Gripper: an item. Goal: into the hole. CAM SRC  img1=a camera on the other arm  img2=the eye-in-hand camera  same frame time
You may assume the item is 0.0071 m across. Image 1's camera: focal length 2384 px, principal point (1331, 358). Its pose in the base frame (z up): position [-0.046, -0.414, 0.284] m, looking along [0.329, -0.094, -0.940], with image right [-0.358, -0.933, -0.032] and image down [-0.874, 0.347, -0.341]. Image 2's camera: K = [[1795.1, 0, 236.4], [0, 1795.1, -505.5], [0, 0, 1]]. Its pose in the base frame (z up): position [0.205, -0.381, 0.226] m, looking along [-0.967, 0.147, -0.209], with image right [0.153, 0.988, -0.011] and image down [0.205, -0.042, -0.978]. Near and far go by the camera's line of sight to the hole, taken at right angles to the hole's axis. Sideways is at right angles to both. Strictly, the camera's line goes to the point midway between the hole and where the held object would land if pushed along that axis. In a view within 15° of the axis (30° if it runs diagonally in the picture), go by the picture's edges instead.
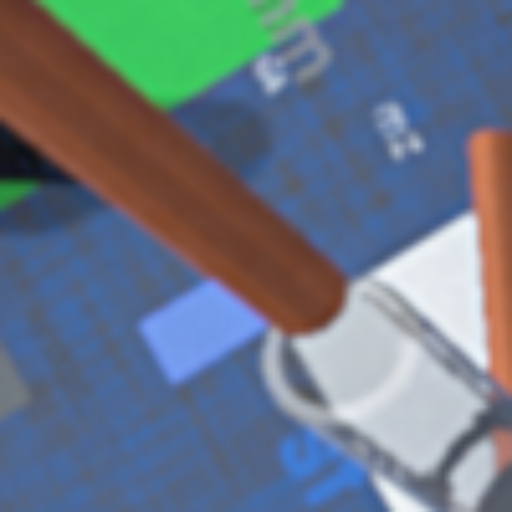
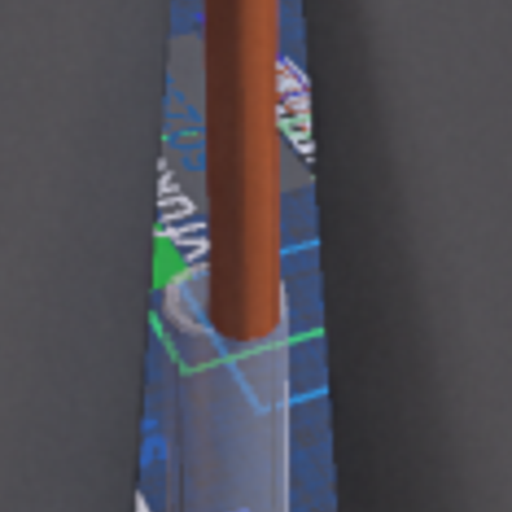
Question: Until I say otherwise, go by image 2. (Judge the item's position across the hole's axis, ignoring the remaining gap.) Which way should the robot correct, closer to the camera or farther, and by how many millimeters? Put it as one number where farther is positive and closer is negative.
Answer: +4.6 mm
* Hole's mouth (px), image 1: (340, 348)
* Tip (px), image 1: (306, 297)
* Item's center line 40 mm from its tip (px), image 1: (36, 71)
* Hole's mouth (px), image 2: (224, 295)
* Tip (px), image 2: (244, 316)
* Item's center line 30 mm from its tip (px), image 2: (241, 38)
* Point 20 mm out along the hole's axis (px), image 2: (222, 117)
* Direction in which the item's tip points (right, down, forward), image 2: [0.01, 0.98, 0.21]
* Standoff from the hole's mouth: 1.0 mm
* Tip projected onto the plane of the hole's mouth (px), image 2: (244, 325)
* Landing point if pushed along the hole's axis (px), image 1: (311, 301)
